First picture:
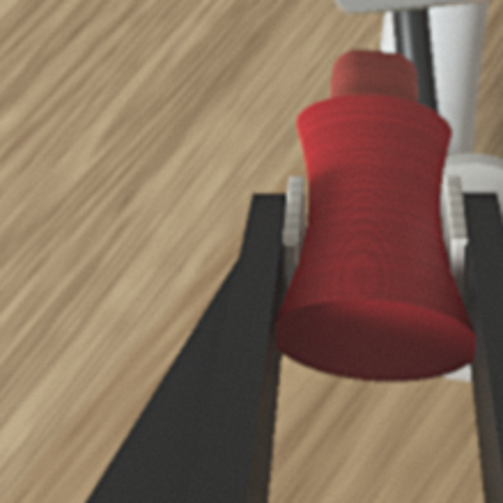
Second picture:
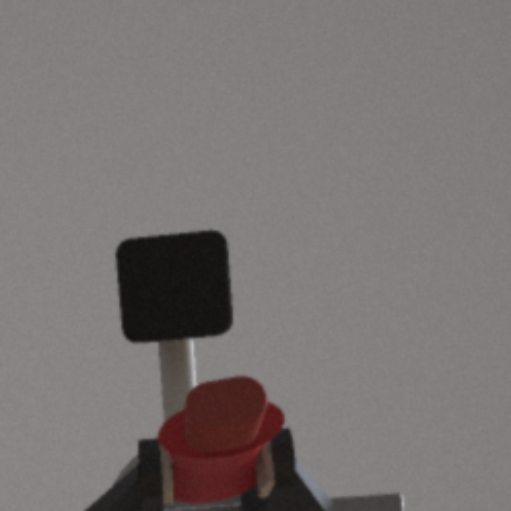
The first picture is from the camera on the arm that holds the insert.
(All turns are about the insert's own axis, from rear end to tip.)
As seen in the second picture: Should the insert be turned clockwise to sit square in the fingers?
yes

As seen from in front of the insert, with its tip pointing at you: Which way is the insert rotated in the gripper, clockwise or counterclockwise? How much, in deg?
counterclockwise, 6°

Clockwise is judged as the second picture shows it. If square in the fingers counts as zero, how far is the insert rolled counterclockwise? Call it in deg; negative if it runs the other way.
6
